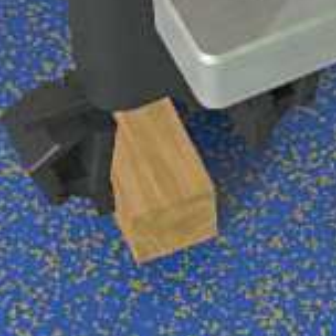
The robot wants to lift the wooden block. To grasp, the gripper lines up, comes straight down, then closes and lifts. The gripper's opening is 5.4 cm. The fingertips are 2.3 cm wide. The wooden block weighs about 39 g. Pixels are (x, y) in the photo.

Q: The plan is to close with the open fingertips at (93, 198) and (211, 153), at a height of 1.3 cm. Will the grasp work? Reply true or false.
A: true
